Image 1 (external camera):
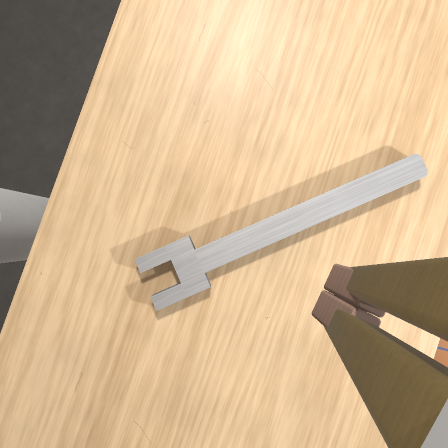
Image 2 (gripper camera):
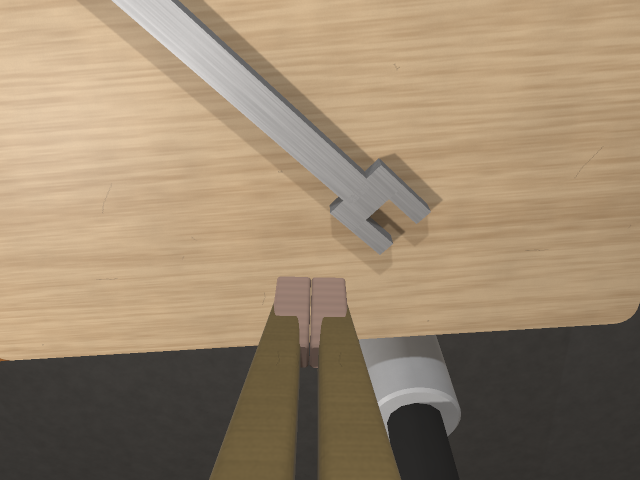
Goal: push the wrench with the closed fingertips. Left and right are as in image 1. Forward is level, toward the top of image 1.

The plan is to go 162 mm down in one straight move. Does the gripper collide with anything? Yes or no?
No
